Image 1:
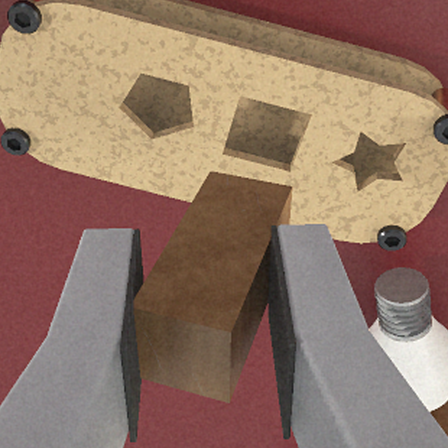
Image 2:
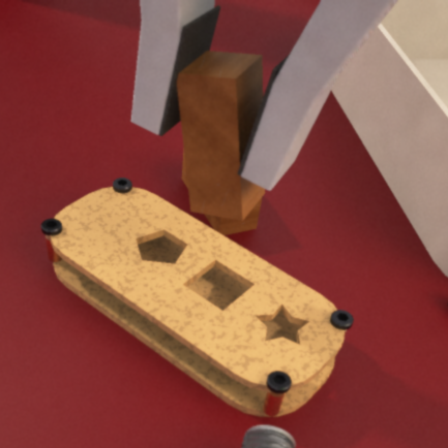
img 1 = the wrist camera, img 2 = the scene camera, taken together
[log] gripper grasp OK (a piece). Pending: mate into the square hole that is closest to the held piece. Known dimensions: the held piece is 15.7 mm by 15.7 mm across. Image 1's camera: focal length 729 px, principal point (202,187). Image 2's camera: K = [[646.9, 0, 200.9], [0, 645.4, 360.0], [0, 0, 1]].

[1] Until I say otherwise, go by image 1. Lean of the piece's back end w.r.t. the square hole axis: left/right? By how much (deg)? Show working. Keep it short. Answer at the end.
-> Tip at (249,212)
30 mm back along its center line: (196,322)
If it were straight, that would be at (235,334)
The difference has a component of 39.2 px left
At about 6.32 px/mm, that's 39.2 / 6.32 = 6.2 mm
Its back end leans asin(6.2 / 30) = 12° that way, so its tip points right
Final answer: Left, 12 degrees

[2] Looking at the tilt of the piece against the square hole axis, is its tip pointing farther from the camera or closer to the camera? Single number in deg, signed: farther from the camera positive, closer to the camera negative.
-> +2

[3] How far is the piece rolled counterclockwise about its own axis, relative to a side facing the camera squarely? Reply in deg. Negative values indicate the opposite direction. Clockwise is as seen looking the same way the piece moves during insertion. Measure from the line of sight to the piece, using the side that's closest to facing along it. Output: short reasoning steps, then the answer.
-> Across its tip, its midline runs from (210,204) to (289,220)
Square to the camera, that would run from (212,194) to (287,230)
So it's rolled about 18° counterclockwise
Final answer: +18

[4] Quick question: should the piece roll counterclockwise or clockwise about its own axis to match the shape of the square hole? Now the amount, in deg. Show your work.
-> Across its tip, its midline runs from (210,204) to (289,220)
Matched to the square hole, that would run from (211,196) to (288,227)
So it's rolled about 14° counterclockwise
Final answer: Clockwise, 14 degrees

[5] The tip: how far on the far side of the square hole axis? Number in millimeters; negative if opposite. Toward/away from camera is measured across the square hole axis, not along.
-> -2.0

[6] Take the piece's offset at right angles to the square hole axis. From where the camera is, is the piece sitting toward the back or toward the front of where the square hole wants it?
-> front
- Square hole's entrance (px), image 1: (265,135)
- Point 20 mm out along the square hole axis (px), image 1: (259,190)
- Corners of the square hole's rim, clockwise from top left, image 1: (239,95), (312,114), (290,171), (222,154)
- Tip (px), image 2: (228,202)
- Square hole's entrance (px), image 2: (219,284)
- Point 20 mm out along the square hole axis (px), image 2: (226,234)
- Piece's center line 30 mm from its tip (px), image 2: (221,94)
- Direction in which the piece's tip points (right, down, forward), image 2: [0.09, 0.73, 0.68]
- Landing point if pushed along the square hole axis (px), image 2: (217,278)
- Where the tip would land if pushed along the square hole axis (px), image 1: (259,126)
